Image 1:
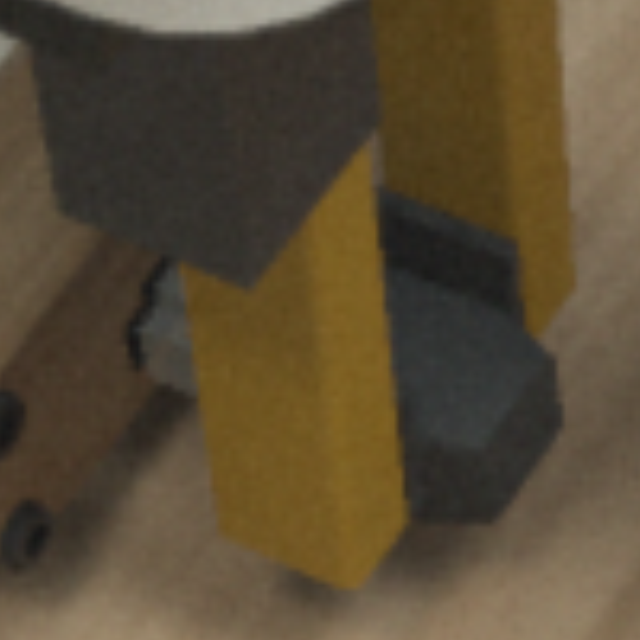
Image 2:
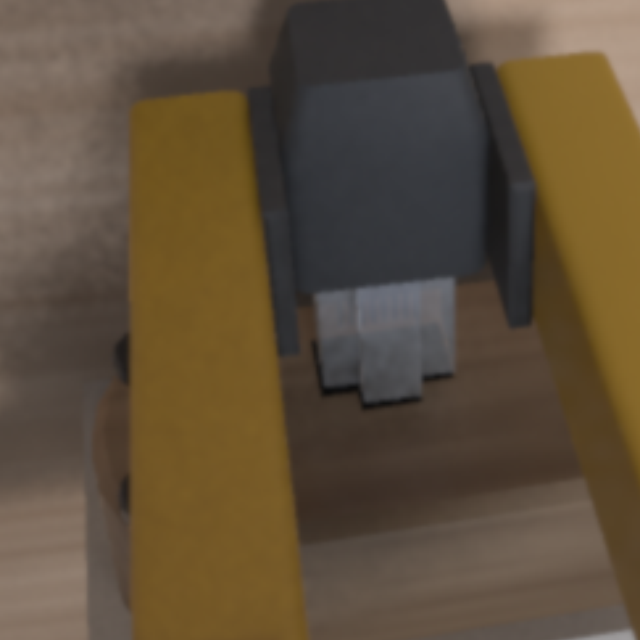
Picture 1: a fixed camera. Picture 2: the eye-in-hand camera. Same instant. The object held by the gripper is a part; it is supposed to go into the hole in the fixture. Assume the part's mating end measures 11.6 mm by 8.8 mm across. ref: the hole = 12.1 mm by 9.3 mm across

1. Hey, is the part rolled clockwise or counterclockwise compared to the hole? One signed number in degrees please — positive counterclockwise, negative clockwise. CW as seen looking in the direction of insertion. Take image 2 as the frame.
-2
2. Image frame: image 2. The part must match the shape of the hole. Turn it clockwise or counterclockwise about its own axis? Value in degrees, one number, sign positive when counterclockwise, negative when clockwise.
2
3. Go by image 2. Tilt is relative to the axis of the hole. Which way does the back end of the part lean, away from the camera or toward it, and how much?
Toward the camera, 2 degrees.
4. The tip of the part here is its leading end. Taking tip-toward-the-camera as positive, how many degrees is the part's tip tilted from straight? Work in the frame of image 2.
-2 degrees
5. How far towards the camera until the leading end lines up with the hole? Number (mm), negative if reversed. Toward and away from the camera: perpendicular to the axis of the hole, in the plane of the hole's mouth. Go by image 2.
-0.6
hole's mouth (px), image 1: (165, 304)
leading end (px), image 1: (176, 307)
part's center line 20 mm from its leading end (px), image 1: (371, 380)
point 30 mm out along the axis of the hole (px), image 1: (459, 421)
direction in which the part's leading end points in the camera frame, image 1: [-0.90, -0.30, 0.31]
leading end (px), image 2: (384, 352)
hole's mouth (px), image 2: (381, 358)
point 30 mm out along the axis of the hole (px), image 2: (369, 93)
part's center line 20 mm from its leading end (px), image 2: (378, 185)
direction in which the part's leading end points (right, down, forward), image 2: [0.04, 0.80, 0.60]
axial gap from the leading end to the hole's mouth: 1.4 mm
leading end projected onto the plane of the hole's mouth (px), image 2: (384, 363)
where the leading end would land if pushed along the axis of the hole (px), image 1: (163, 301)
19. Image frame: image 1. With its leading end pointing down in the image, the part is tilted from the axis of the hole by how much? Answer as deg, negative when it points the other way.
1
